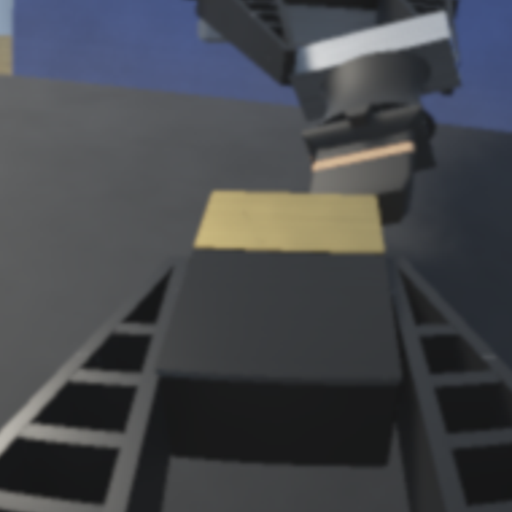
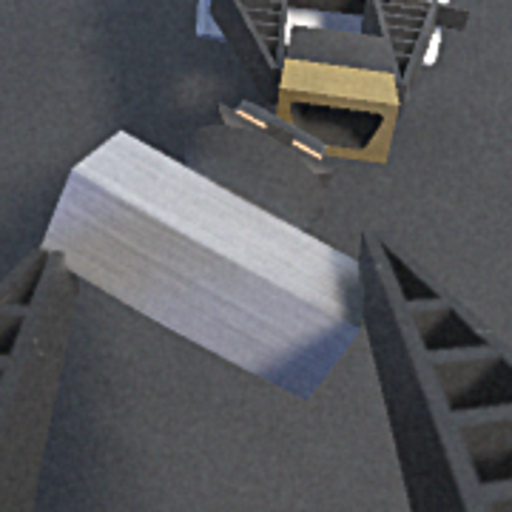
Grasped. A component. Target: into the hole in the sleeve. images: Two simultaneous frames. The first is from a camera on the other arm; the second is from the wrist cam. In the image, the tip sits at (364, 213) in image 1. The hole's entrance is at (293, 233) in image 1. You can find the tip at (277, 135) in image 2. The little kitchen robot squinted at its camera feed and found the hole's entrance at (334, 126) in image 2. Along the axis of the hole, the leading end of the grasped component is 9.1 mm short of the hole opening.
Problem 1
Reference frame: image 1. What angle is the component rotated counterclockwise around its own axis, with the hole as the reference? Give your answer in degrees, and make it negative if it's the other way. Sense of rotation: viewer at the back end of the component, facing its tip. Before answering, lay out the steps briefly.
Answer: Across its tip, its midline runs from (321, 221) to (408, 204)
Matched to the hole, that would run from (318, 209) to (410, 216)
So it's rolled about 19° clockwise
Answer: -19
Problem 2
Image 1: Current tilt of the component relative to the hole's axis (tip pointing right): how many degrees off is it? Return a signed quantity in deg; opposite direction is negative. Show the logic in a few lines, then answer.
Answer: Tip at (364, 213)
50 mm back along its center line: (374, 97)
If it were straight, that would be at (354, 126)
The difference has a component of 19.4 px right
At about 3.56 px/mm, that's 19.4 / 3.56 = 5.4 mm
Its back end leans asin(5.4 / 50) = 6° that way, so its tip points left
Answer: -6
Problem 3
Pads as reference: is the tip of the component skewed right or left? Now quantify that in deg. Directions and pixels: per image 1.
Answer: Left, 14 degrees
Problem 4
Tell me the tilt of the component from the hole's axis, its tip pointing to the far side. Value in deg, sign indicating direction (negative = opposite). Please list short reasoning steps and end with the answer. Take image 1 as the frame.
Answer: Tip at (364, 213)
50 mm back along its center line: (374, 97)
If it were straight, that would be at (354, 126)
The difference has a component of 30.2 px to the near side
At about 3.35 px/mm, that's 30.2 / 3.35 = 9.0 mm
Its back end leans asin(9.0 / 50) = 10° that way, so its tip points to the far side
Answer: 10
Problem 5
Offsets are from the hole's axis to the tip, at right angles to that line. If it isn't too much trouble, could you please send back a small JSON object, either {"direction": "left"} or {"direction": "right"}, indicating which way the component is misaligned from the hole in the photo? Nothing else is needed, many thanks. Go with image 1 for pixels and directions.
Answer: {"direction": "right"}
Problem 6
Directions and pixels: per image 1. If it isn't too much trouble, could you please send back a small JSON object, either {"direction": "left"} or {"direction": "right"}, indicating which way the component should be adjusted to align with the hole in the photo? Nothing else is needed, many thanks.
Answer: {"direction": "left"}
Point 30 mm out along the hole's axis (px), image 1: (299, 169)
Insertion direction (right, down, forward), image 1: [-0.04, 0.38, -0.92]
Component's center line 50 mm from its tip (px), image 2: (235, 214)
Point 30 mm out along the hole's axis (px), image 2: (333, 188)
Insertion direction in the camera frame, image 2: [0.15, -0.45, 0.88]
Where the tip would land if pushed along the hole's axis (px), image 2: (280, 119)
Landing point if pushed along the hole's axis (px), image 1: (366, 235)
